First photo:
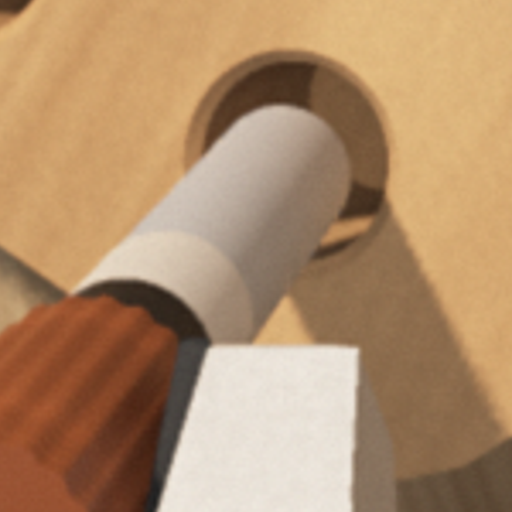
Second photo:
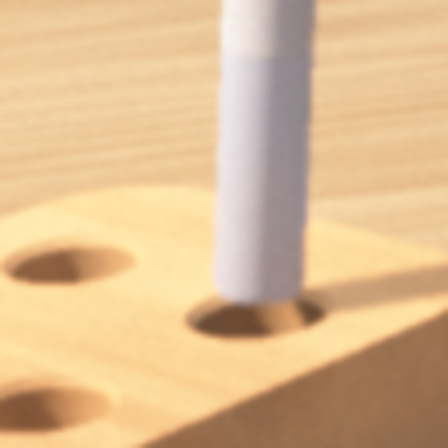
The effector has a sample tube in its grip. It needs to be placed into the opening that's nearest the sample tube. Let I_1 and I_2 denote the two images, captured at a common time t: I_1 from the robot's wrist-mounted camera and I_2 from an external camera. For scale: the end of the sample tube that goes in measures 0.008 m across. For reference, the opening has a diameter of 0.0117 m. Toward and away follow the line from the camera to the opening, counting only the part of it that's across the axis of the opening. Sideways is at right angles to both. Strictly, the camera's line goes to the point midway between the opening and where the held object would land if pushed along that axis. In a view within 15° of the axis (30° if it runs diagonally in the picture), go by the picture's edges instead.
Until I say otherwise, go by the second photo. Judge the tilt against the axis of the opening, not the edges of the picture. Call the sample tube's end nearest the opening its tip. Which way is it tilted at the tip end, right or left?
left
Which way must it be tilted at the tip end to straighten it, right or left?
right
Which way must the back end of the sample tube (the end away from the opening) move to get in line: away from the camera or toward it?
Toward it
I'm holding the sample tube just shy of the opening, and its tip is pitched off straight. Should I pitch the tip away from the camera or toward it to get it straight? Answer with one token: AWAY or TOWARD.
AWAY
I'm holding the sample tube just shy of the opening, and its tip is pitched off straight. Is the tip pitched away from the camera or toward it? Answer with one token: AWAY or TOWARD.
TOWARD
